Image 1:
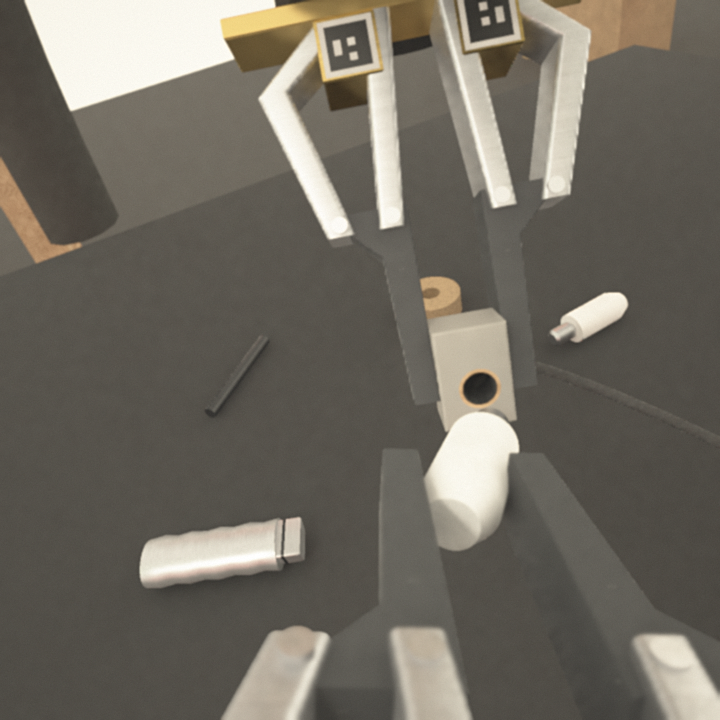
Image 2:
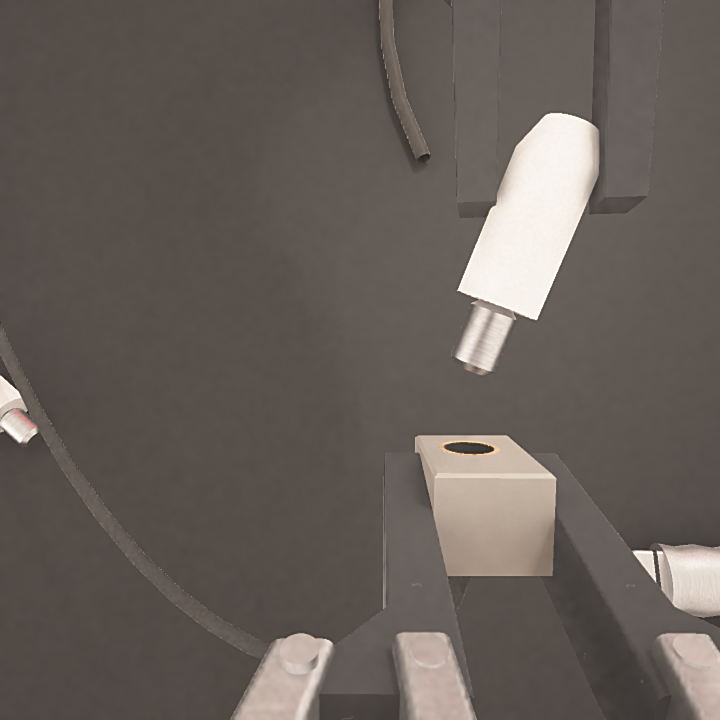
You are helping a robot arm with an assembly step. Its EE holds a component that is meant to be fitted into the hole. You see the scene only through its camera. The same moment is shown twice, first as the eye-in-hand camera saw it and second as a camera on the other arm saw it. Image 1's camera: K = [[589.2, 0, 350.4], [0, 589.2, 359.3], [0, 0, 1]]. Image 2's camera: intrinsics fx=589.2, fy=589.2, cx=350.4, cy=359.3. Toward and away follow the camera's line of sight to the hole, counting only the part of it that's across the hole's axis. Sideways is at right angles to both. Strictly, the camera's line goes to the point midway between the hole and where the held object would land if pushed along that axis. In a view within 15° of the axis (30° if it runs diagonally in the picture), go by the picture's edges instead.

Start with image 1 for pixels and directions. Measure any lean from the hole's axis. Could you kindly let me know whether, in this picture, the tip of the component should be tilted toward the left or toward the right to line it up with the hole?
The tip should be tilted toward the left.

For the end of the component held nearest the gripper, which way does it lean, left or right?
left

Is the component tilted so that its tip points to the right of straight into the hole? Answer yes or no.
yes

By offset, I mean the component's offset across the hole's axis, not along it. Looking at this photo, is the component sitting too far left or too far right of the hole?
It's sitting too far left.

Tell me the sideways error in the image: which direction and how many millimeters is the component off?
Left, 2.0 mm

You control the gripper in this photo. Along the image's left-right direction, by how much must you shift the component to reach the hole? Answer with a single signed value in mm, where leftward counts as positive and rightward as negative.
-2.0 mm

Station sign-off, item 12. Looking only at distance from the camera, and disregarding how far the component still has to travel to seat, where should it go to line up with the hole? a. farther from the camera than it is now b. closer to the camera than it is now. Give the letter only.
b

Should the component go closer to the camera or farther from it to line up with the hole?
Closer
